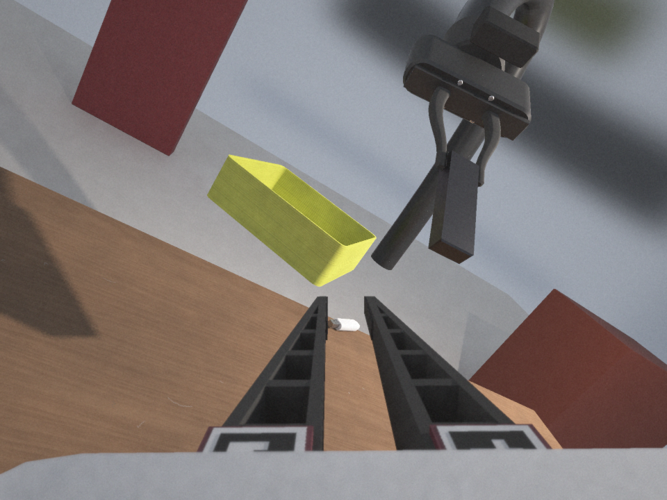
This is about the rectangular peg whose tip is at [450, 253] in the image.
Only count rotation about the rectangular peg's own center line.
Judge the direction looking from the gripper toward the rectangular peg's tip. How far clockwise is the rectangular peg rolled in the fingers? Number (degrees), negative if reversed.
-5.0
